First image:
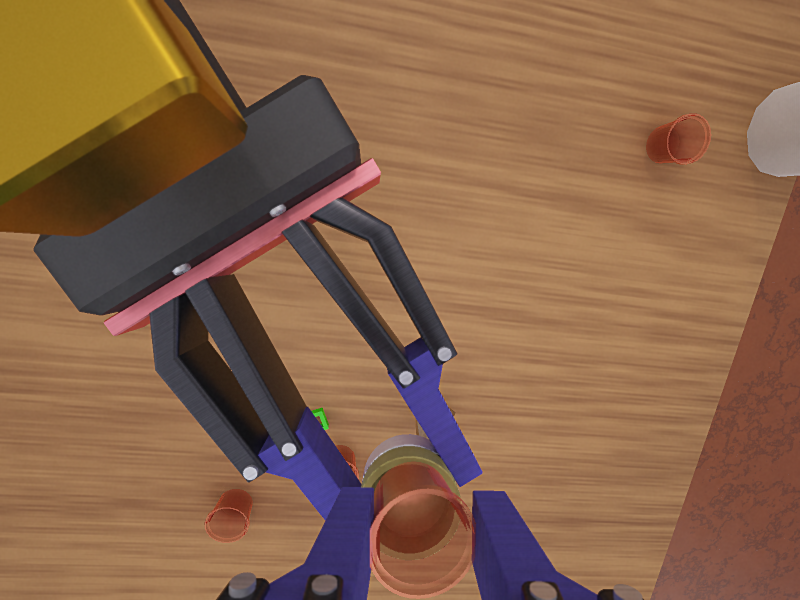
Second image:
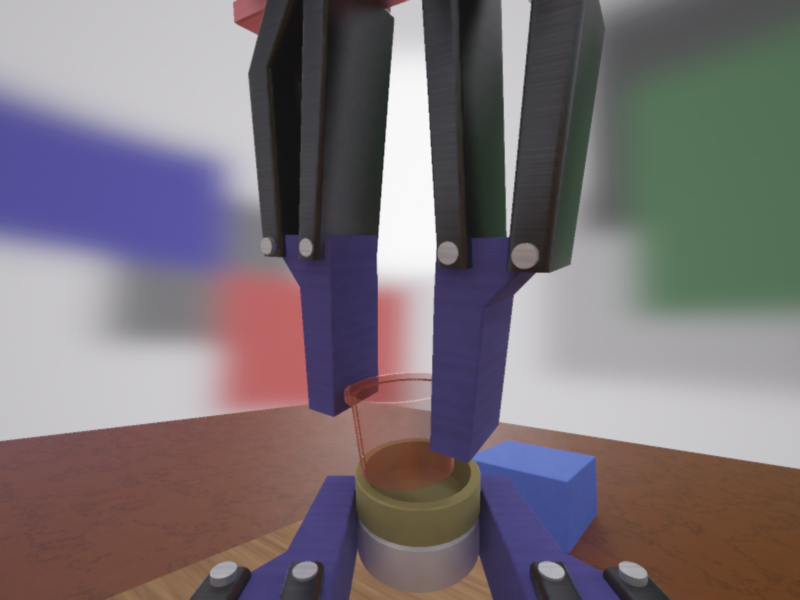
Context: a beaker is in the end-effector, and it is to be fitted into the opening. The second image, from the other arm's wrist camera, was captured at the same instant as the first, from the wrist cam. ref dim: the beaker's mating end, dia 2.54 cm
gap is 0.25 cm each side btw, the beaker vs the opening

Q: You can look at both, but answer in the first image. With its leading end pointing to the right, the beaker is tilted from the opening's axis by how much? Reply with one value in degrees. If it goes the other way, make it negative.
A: -6

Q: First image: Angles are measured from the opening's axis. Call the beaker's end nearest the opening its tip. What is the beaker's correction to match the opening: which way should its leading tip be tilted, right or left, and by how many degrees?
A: Right, 6 degrees

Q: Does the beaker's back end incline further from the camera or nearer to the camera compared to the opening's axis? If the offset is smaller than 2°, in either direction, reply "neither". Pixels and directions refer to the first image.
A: further

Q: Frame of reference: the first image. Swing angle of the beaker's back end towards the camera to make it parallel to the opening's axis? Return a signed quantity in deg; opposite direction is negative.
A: 4

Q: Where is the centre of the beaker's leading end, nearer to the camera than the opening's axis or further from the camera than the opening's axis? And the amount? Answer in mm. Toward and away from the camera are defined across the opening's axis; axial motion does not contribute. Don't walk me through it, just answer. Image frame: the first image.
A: nearer, 4.8 mm

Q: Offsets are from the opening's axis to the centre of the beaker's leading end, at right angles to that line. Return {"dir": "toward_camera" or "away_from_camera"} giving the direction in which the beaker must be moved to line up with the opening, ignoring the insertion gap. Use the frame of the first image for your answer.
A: {"dir": "away_from_camera"}

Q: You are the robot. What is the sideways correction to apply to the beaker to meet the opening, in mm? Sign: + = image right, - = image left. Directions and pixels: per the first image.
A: -0.7 mm
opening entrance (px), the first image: (410, 508)
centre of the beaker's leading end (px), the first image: (411, 498)
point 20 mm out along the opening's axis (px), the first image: (412, 545)
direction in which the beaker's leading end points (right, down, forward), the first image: [-0.12, -0.04, 0.99]
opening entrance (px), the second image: (417, 467)
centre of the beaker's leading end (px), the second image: (407, 466)
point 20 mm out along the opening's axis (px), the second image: (416, 401)
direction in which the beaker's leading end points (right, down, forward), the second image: [0.08, 1.00, 0.04]
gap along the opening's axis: 3.0 mm
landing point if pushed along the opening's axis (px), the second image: (407, 476)
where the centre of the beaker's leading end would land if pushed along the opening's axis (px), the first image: (410, 494)

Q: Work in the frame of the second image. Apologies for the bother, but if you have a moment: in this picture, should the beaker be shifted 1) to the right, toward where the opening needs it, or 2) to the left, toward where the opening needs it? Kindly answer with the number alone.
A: 1

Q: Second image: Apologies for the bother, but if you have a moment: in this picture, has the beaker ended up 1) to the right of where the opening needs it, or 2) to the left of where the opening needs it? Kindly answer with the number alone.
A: 2
